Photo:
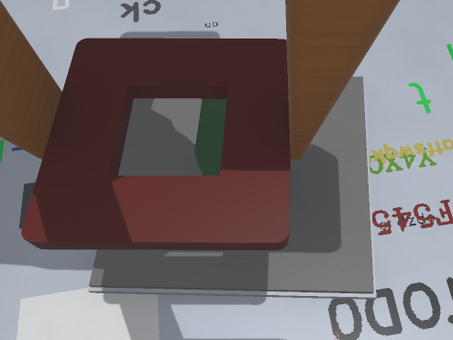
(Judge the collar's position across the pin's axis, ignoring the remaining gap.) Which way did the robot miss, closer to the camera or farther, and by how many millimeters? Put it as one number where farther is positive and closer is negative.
-14.4 mm
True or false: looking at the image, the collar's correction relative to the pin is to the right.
True
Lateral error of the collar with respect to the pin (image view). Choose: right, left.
Left
